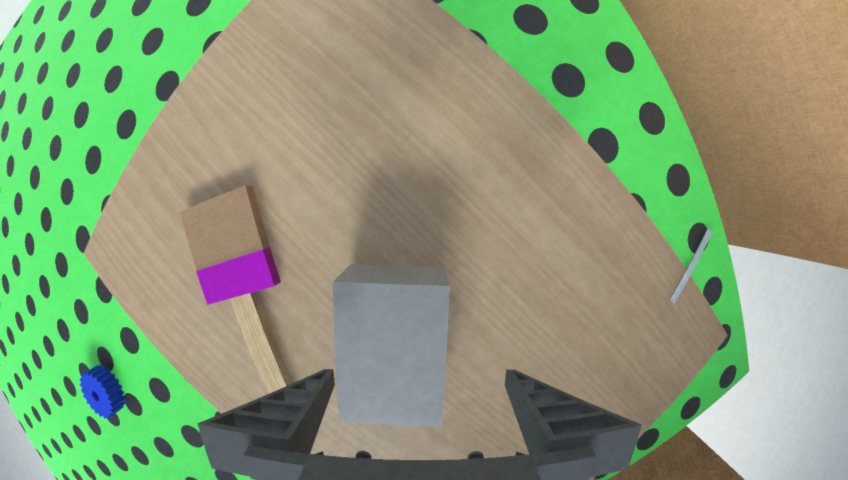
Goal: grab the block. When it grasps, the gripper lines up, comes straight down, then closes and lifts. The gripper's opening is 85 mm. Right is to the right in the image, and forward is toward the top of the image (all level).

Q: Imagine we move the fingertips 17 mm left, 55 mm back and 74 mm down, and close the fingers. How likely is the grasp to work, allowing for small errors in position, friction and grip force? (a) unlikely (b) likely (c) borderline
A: a
